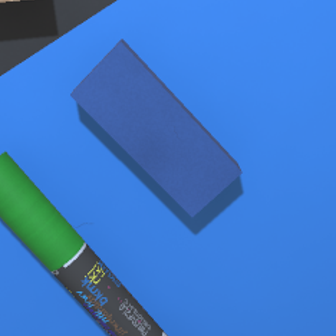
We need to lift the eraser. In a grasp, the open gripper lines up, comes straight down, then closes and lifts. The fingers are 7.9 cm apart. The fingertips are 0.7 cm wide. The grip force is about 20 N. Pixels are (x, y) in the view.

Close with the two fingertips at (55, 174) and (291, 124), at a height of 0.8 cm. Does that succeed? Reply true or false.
true
